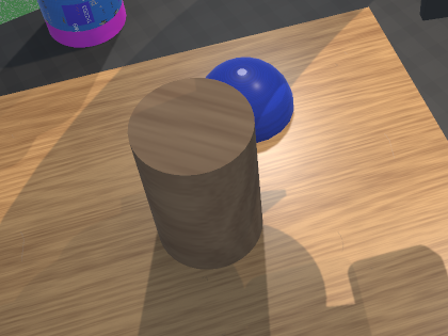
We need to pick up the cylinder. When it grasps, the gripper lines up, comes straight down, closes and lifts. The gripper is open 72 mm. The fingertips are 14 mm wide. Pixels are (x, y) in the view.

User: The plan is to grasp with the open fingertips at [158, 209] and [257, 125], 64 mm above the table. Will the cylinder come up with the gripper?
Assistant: Yes
